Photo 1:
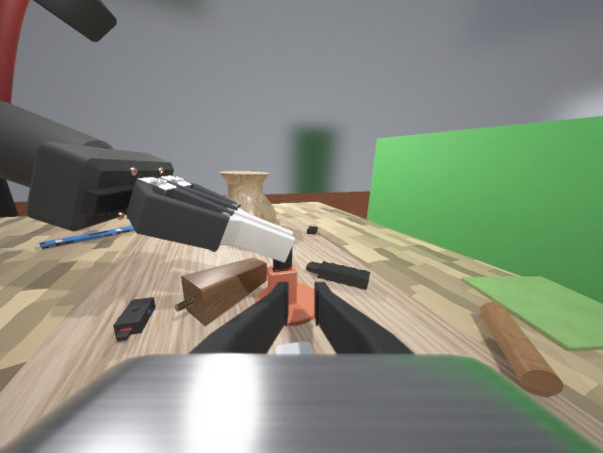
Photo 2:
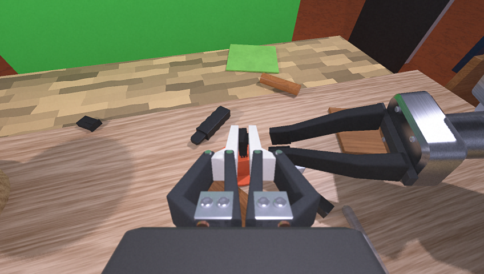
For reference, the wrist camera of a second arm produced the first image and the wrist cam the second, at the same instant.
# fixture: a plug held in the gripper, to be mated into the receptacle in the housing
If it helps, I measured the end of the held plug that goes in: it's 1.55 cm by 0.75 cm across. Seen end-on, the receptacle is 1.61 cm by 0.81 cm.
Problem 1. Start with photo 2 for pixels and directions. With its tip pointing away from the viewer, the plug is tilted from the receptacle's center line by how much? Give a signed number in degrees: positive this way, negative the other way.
0

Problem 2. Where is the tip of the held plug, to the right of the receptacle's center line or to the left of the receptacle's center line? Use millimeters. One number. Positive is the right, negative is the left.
-0.1

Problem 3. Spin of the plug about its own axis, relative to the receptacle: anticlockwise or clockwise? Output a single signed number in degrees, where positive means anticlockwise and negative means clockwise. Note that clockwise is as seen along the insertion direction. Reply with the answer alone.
-6

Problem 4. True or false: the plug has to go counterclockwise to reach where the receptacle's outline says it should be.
True.

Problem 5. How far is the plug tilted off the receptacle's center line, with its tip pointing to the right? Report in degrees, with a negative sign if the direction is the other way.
0
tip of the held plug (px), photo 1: (282, 266)
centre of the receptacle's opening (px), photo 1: (282, 268)
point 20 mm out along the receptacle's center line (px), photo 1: (282, 246)
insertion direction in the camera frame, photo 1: [-0.04, 0.96, 0.29]
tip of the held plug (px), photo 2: (242, 149)
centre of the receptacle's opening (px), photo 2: (242, 151)
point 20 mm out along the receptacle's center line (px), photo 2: (243, 139)
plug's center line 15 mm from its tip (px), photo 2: (242, 140)
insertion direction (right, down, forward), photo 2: [-0.03, 0.64, 0.77]
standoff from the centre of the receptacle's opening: 2.6 mm
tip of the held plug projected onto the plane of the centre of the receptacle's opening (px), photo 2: (242, 151)
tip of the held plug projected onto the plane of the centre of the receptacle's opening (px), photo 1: (282, 268)
